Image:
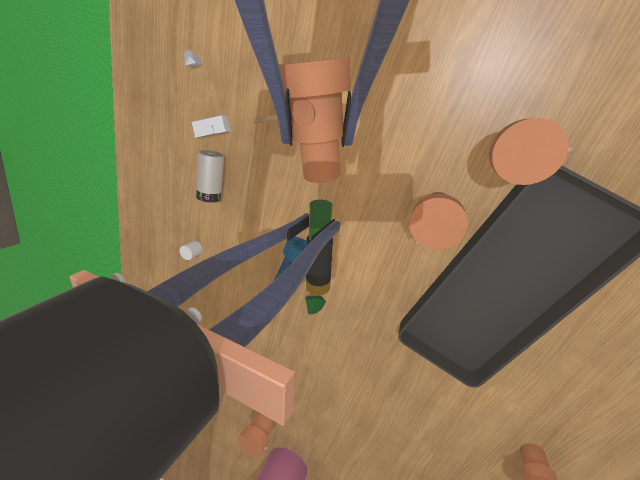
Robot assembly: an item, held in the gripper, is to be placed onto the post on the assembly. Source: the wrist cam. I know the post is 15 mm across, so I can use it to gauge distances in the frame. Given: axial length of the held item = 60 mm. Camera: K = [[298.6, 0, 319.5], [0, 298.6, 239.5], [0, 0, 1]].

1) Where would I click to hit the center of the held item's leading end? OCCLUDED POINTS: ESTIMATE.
[322, 175]

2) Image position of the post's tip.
[320, 204]

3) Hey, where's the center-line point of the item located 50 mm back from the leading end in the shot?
[313, 83]

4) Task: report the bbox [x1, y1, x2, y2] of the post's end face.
[309, 199, 332, 209]

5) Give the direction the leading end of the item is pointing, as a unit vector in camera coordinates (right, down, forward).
[0.09, 0.85, 0.52]

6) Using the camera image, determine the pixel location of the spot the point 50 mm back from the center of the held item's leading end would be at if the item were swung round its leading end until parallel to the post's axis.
[325, 82]

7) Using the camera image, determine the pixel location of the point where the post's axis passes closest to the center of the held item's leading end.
[321, 174]

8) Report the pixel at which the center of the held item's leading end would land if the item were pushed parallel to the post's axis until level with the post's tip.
[321, 206]

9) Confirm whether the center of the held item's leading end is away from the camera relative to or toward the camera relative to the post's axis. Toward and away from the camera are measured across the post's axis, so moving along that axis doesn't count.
Toward

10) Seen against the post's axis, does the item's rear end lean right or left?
Left

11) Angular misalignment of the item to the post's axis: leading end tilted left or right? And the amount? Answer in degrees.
Right, 7°

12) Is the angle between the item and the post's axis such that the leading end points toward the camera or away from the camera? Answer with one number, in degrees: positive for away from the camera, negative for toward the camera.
0
